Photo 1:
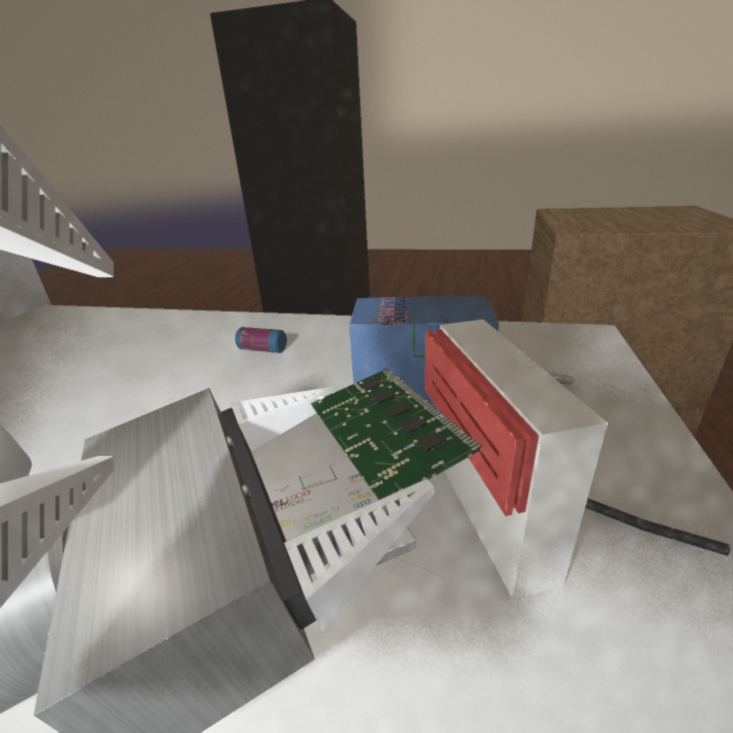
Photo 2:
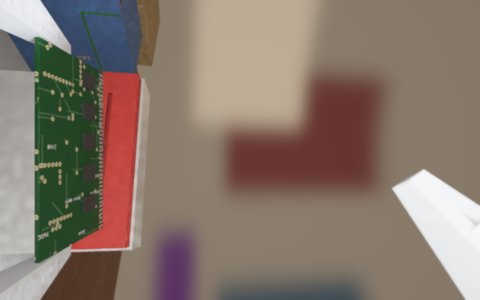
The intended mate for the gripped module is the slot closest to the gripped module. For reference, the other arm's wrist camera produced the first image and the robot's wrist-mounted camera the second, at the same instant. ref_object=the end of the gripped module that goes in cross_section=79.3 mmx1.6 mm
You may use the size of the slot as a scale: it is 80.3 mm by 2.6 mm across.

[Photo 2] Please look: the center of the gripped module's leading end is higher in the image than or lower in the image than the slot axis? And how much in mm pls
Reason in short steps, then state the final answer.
Leading end at [101, 149], slot at [103, 157]
Gap along the axis ≈ 16.8 mm
Pushed straight in, it lands at [110, 157]
Its miss has a component of 0.3 px toward the top of the picture
Scale that way ≈ 1.72 px/mm
Offset = 0.3 / 1.72 = 0.2 mm
So: 0.2 mm higher

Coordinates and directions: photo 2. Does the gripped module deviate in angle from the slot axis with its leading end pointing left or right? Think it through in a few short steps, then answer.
Leading end at [101, 149]
30 mm back along its center line: [65, 149]
If it were straight, that would be at [79, 131]
The difference has a component of 12.4 px left
At about 2.63 px/mm, that's 12.4 / 2.63 = 4.7 mm
Its tail end leans asin(4.7 / 30) = 9° that way, so its leading end points right
So: Right

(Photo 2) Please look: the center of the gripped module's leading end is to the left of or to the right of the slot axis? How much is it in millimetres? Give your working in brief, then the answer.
Leading end at [101, 149], slot at [103, 157]
Gap along the axis ≈ 16.8 mm
Pushed straight in, it lands at [110, 157]
Its miss has a component of 6.6 px right
Scale that way ≈ 1.86 px/mm
Offset = 6.6 / 1.86 = 3.5 mm
So: 3.5 mm right

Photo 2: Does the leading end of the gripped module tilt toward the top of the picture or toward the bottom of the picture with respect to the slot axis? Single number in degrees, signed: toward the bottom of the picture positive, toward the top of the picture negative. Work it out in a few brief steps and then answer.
Leading end at [101, 149]
30 mm back along its center line: [65, 149]
If it were straight, that would be at [79, 131]
The difference has a component of 17.9 px toward the bottom of the picture
At about 2.37 px/mm, that's 17.9 / 2.37 = 7.6 mm
Its tail end leans asin(7.6 / 30) = 15° that way, so its leading end points toward the top of the picture
So: -15

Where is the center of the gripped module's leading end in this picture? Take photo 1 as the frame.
[427, 402]

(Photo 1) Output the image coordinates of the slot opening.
[460, 403]

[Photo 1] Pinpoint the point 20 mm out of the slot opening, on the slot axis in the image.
[421, 409]

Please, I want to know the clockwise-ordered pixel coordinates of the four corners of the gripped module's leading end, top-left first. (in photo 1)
[389, 369], [479, 443], [480, 446], [389, 371]

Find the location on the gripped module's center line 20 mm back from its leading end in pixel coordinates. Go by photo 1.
[391, 420]

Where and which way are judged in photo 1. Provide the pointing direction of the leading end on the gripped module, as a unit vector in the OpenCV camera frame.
[0.88, -0.39, 0.28]

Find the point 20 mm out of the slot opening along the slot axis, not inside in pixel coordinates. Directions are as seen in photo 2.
[92, 148]

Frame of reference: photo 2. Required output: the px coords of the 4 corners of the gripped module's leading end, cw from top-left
[100, 76], [103, 76], [103, 223], [100, 223]

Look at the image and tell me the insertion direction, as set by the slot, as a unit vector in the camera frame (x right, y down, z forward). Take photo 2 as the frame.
[-0.16, 0.25, 0.95]

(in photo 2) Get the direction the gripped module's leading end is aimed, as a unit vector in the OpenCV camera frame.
[0.00, 0.00, 1.00]

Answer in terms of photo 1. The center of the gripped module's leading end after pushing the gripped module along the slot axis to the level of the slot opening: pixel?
[461, 396]

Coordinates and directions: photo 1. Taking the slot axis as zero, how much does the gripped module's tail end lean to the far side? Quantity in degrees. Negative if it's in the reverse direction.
-6

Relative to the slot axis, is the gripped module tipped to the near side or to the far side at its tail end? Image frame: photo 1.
Near side
